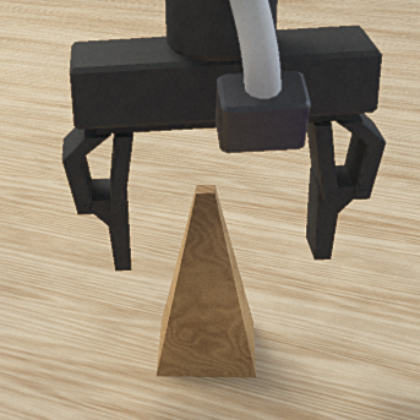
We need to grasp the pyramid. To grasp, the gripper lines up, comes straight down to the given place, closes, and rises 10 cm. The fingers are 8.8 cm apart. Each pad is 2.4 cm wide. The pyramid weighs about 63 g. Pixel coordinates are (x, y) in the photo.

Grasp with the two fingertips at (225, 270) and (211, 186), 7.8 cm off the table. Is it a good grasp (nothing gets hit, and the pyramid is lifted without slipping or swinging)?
Yes
